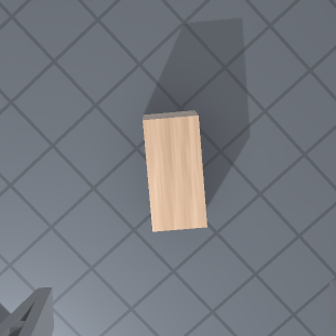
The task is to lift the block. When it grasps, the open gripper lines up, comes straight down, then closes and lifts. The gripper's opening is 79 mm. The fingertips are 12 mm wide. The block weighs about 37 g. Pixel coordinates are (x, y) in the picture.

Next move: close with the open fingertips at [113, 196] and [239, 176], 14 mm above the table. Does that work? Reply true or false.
true
